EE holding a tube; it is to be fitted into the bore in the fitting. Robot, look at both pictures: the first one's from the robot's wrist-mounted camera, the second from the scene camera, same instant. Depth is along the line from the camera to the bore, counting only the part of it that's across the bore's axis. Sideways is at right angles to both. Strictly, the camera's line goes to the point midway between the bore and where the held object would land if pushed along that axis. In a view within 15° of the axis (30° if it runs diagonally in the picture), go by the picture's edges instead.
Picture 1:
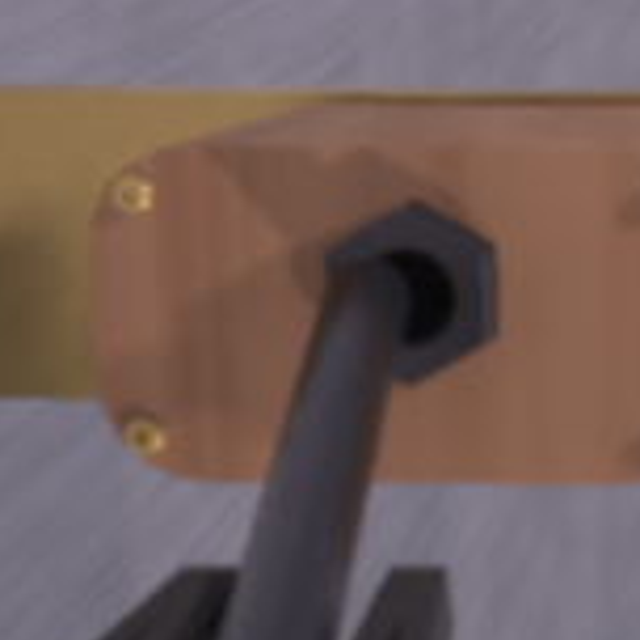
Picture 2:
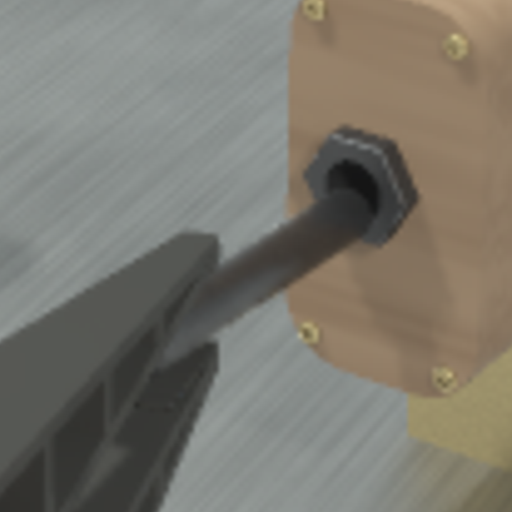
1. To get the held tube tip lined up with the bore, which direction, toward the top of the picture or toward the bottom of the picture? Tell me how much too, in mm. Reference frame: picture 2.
up, 2.7 mm
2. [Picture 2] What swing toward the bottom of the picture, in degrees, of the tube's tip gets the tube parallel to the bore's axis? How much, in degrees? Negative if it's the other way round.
-1
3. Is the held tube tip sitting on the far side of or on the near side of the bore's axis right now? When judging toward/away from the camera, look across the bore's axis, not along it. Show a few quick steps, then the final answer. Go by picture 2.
Picture 2: tip at [346, 215], bore at [352, 191]
Picture 1: tip at [366, 297], bore at [406, 297]
Let g be the gap along the axis, d the offset away from picture 2's camera, and s the offset downward in picture 2
s ≈ 2.7 mm
In picture 2 it looks 3.1 mm out along the axis: 0.66 g + 0.75 d = 3.1
In picture 1 it looks -2.3 mm across the axis (down is positive): -0.98 d + 0.19 s = -2.3
Solving: g = 1.4 mm, d = 2.9 mm
So: far side
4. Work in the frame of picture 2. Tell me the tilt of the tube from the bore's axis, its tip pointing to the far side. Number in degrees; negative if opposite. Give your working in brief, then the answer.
Tip at [346, 215]
50 mm back along its center line: [227, 291]
If it were straight, that would be at [164, 340]
The difference has a component of 69.2 px to the near side
At about 4.76 px/mm, that's 69.2 / 4.76 = 14.5 mm
Its rear end leans asin(14.5 / 50) = 17° that way, so its tip points to the far side
So: 17
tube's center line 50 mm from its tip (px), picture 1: [310, 518]
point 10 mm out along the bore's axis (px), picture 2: [319, 214]
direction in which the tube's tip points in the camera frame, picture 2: [0.30, -0.06, 0.95]
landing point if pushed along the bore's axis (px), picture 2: [351, 212]
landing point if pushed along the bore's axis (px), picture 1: [370, 295]
